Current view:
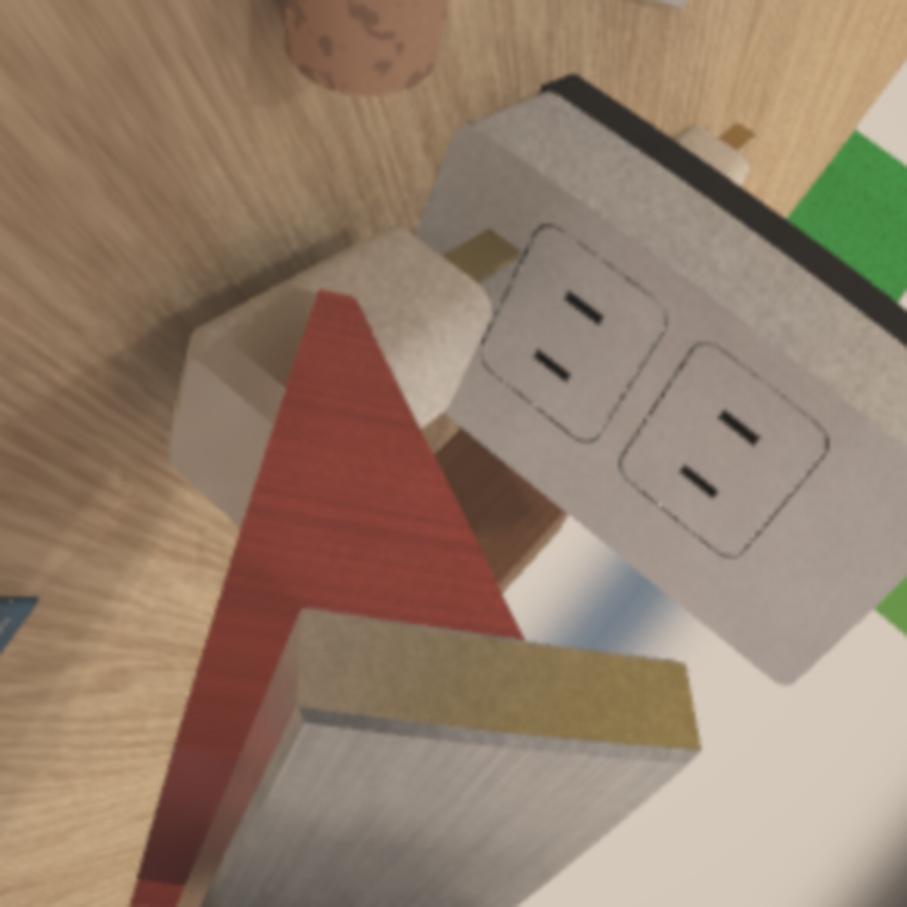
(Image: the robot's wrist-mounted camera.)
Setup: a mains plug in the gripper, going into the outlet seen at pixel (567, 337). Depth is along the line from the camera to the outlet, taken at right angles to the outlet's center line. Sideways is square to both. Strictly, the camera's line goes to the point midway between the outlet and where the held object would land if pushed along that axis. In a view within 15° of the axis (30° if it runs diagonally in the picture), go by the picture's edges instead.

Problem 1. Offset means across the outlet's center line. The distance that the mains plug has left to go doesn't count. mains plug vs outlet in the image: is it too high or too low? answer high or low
high

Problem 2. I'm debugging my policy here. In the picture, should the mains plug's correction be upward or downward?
Downward

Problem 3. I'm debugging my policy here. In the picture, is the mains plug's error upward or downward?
Upward

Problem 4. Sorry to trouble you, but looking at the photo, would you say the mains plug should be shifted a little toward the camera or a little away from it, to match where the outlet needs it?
toward

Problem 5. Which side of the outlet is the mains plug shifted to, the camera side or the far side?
The far side, 3.8 mm.
